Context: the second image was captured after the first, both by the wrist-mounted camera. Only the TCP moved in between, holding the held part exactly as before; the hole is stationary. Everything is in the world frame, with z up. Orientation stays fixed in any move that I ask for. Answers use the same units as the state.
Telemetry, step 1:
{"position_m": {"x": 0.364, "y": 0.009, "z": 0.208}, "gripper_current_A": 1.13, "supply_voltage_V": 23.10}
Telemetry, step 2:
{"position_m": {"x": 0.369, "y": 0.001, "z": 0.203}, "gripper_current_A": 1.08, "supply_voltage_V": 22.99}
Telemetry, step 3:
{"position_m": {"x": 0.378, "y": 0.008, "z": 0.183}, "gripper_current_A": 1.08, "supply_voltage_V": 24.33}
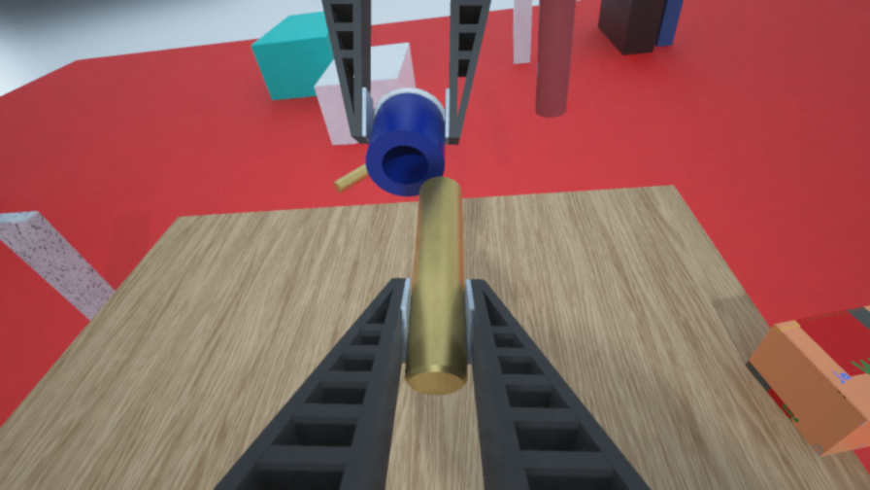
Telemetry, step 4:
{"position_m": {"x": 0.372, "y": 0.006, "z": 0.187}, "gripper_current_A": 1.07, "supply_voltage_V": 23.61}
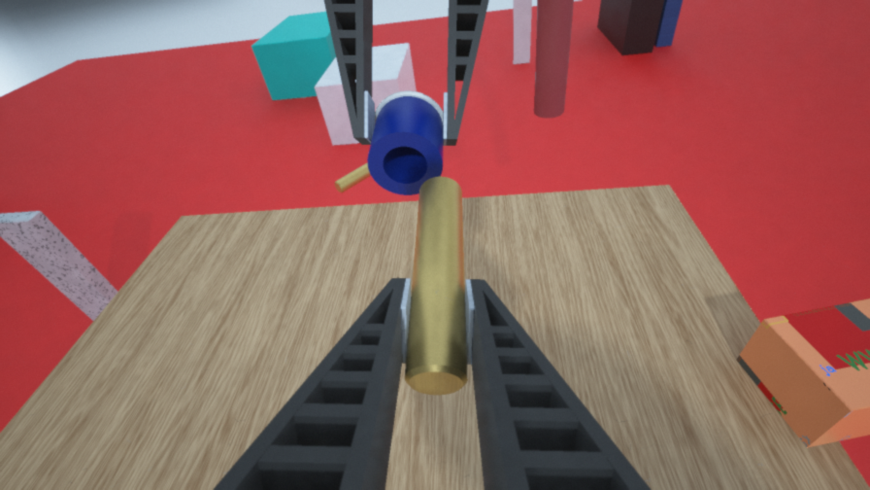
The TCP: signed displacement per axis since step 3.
{"x": -0.006, "y": -0.002, "z": 0.004}
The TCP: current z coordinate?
0.187
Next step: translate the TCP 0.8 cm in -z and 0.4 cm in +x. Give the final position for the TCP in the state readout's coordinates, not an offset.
{"x": 0.376, "y": 0.006, "z": 0.179}
